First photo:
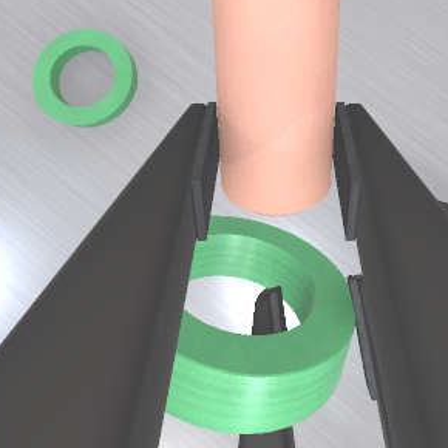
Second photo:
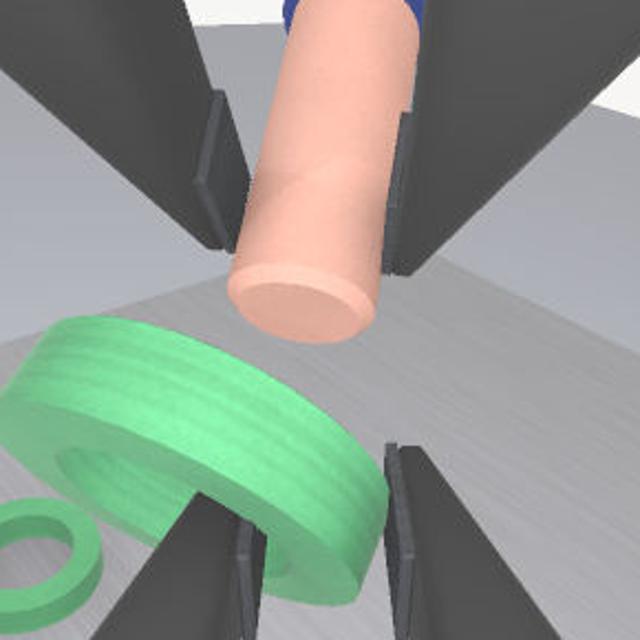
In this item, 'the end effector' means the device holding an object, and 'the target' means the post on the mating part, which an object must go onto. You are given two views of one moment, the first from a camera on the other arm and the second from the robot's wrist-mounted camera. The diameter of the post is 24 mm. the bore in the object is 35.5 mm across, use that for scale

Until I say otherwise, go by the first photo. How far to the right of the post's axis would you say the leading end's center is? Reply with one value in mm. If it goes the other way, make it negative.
-8
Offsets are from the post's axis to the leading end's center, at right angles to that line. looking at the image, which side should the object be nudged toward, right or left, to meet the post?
right
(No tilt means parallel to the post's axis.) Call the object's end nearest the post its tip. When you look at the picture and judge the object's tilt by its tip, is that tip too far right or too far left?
The tip is too far right.
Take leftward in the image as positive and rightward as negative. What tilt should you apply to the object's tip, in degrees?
13°
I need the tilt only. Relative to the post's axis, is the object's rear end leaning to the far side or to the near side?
Near side
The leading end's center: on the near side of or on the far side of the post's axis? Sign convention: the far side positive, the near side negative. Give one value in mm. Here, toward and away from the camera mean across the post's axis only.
-2
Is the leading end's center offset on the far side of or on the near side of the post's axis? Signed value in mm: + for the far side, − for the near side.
-2
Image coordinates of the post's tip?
[276, 187]
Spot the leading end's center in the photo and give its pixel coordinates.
[242, 277]
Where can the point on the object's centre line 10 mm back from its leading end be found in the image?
[233, 314]
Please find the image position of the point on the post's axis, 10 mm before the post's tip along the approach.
[276, 224]
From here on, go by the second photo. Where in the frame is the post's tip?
[298, 315]
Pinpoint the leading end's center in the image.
[215, 440]
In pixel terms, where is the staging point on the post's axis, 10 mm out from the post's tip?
[286, 373]
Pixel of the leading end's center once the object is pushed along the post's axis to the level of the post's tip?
[247, 301]
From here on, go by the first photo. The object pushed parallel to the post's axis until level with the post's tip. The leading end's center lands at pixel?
[239, 194]
